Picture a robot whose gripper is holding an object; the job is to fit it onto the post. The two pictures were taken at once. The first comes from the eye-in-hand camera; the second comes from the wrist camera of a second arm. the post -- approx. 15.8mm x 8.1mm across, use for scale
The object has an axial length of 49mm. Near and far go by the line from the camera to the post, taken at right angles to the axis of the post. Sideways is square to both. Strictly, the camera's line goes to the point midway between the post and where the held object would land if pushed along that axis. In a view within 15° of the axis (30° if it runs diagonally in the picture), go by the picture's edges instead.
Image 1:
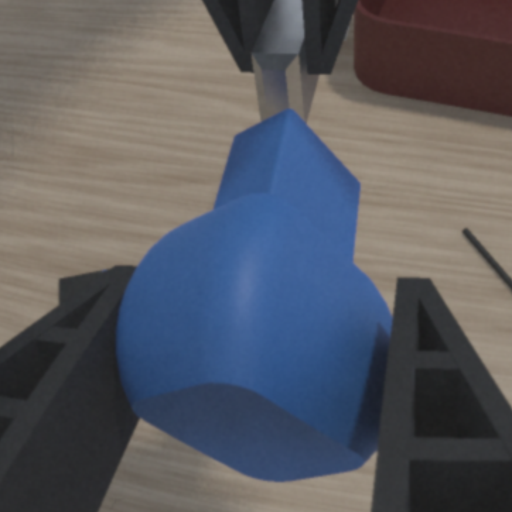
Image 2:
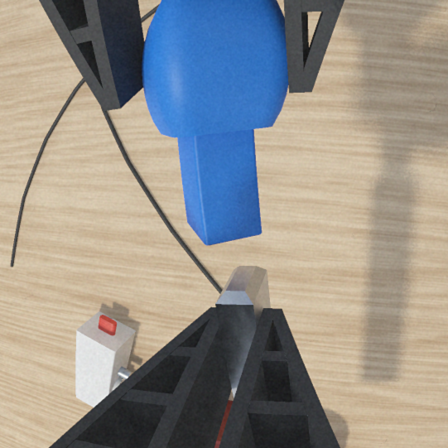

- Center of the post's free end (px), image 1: (276, 98)
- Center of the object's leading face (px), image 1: (298, 160)
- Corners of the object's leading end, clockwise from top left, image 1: (232, 135), (291, 105), (363, 184), (305, 208)
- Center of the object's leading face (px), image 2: (221, 228)
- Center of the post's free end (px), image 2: (241, 277)
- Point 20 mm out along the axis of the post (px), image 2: (232, 187)
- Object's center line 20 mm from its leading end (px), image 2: (212, 137)
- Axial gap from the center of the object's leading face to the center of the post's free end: 9 mm
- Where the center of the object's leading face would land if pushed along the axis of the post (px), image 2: (226, 266)
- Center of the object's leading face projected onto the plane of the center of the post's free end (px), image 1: (307, 125)
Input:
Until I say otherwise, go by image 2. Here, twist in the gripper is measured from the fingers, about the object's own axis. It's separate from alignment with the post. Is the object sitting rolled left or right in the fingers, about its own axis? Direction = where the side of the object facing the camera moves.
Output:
Right
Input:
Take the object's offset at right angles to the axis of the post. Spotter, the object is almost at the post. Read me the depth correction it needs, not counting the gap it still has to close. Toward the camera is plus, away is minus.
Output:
+7 mm
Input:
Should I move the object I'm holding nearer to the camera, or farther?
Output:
I should move it nearer.
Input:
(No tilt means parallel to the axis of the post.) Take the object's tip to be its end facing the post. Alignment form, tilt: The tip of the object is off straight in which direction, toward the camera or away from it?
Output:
The tip is off straight by 3° toward the camera.
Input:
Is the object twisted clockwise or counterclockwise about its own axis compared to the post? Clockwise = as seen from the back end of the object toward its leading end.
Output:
Counterclockwise
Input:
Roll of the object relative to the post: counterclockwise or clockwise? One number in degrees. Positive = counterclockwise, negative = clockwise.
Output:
32
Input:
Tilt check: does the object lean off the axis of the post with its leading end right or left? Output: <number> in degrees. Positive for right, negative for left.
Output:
1
